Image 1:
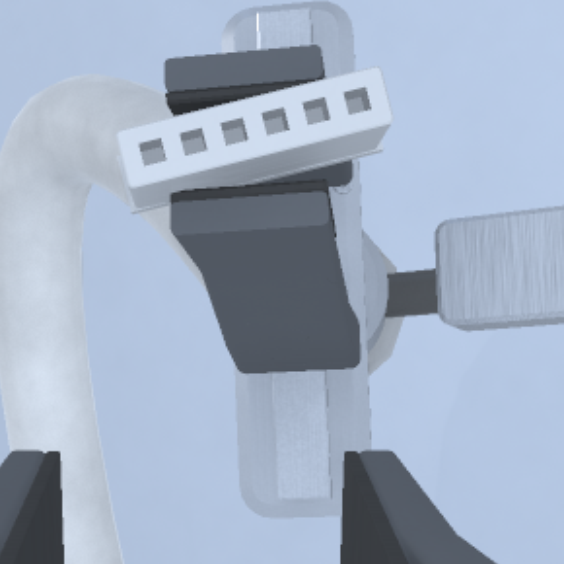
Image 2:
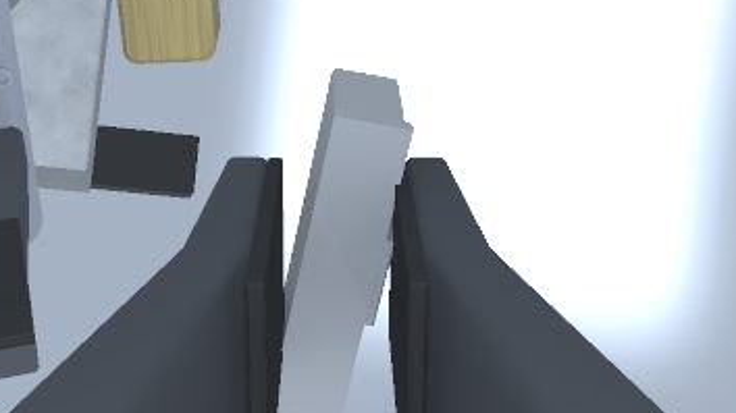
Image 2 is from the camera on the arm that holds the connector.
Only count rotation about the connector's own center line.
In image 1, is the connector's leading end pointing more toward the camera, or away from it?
Toward
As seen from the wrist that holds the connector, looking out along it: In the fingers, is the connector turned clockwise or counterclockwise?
Clockwise
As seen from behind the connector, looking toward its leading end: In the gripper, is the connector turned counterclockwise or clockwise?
Clockwise
